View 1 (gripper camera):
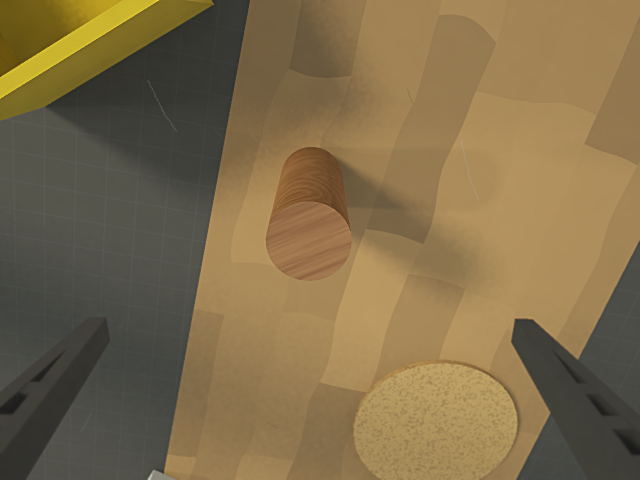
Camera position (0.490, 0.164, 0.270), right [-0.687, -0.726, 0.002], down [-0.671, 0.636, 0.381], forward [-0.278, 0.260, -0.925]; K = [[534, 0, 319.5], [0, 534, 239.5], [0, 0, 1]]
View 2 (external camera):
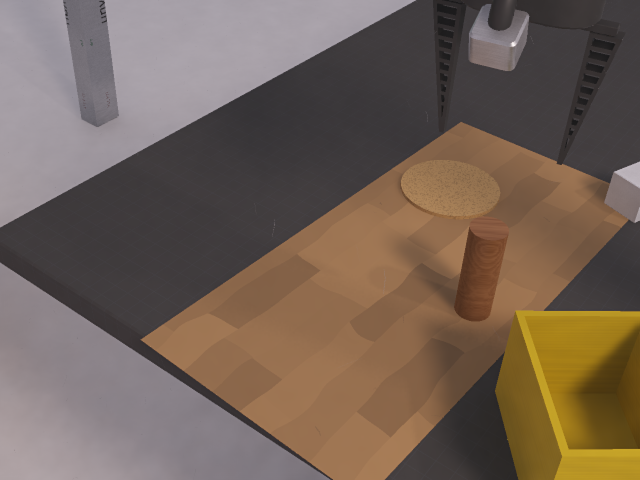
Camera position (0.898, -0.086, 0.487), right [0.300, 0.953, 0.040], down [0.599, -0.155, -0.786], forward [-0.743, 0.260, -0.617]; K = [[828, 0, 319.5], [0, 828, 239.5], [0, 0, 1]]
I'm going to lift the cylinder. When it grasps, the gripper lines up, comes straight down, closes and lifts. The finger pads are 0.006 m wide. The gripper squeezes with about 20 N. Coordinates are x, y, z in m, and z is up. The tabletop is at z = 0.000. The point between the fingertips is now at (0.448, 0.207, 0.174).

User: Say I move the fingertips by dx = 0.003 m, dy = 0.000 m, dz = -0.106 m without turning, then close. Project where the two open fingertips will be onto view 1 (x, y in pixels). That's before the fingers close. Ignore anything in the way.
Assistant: (201, 179) and (417, 180)

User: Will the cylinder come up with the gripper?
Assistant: No.
